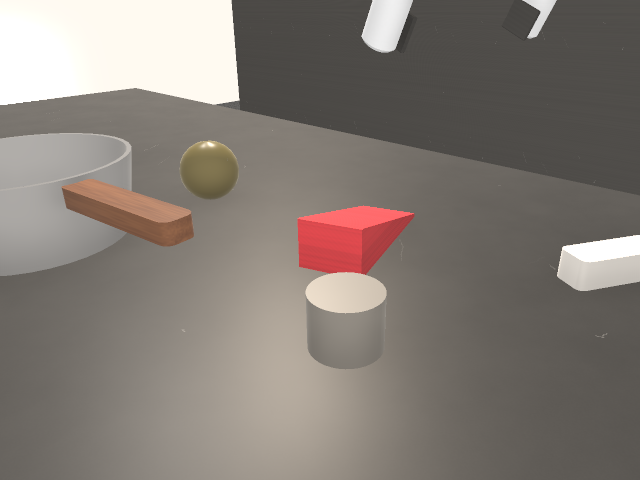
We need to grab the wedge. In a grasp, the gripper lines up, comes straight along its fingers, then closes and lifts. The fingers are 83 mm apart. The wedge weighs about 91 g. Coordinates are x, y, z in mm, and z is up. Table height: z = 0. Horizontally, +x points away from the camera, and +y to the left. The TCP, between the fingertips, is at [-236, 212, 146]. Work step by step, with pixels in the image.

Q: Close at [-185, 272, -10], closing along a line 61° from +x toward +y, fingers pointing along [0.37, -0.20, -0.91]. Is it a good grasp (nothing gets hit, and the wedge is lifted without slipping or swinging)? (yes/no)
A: Open fingertips: [276, 271] and [386, 299]
Their height above the table: -10 mm
Way in: a finger hits the table at [382, 295].
Answer: no
